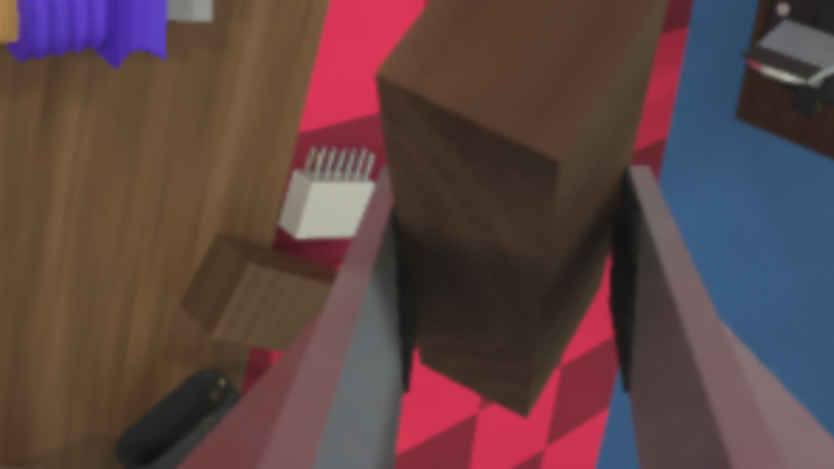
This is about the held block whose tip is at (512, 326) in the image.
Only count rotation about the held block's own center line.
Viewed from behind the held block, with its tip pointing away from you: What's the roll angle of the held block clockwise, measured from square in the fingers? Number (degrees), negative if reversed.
29

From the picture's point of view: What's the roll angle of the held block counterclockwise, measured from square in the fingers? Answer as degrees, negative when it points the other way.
-29

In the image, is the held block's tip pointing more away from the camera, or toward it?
Away
